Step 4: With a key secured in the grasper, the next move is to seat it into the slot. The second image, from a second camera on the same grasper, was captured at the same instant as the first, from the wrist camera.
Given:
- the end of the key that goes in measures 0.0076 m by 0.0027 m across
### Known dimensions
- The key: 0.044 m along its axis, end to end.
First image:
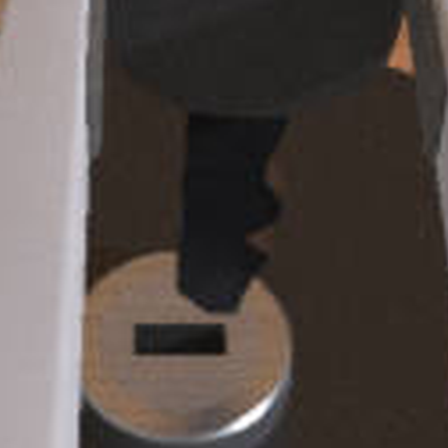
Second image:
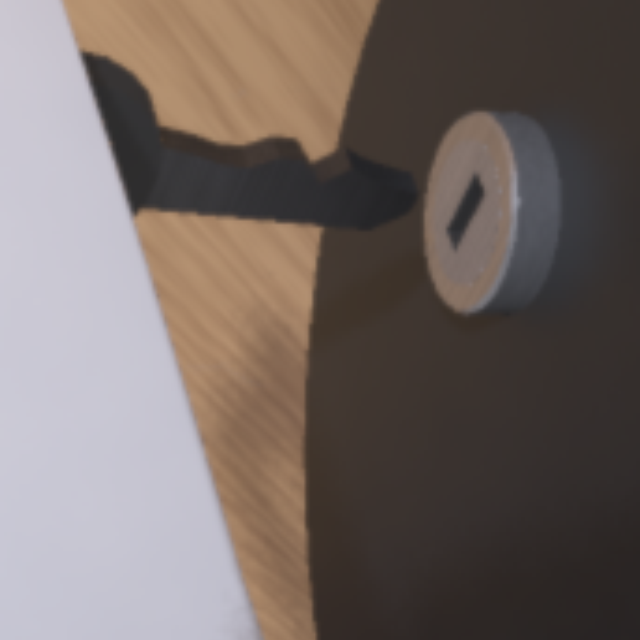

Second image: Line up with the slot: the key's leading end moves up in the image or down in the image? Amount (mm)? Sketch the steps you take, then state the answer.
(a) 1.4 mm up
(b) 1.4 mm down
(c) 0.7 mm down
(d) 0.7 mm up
Tip at [410, 192], slot at [465, 212]
Gap along the axis ≈ 7.3 mm
Pushed straight in, it lands at [482, 197]
Its miss has a component of 15.5 px up in the image
Scale that way ≈ 11.0 px/mm
Offset = 15.5 / 11.0 = 1.4 mm
So: b
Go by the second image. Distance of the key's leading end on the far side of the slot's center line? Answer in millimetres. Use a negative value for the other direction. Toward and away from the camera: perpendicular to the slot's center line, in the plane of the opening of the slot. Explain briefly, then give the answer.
The second image: tip at [410, 192], slot at [465, 212]
The first image: tip at [220, 300], slot at [179, 339]
Let g be the gap along the axis, d the offset away from the second image's camera, and s the offset downward in the second image
s ≈ -1.4 mm
In the second image it looks 5.0 mm out along the axis: 0.89 g + 0.45 d = 5.0
In the first image it looks 3.3 mm across the axis (right is positive): -0.71 d - 0.71 s = 3.3
Solving: g = 7.3 mm, d = -3.2 mm
So: -3.2
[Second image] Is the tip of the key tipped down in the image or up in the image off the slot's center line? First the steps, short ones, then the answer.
Tip at [410, 192]
20 mm back along its center line: [199, 171]
If it were straight, that would be at [197, 178]
The difference has a component of 6.7 px up in the image
At about 11.85 px/mm, that's 6.7 / 11.85 = 0.6 mm
Its rear end leans asin(0.6 / 20) = 2° that way, so its tip points down in the image
So: Down
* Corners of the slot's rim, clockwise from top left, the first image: [133, 324], [226, 323], [227, 355], [132, 355]
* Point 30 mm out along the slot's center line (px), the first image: [182, 96]
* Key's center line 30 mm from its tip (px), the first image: [248, 39]
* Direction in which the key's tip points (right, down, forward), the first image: [-0.04, 0.77, 0.64]
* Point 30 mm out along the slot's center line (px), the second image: [156, 191]
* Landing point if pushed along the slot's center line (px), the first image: [218, 353]
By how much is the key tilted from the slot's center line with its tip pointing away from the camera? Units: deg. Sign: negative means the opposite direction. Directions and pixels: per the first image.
0
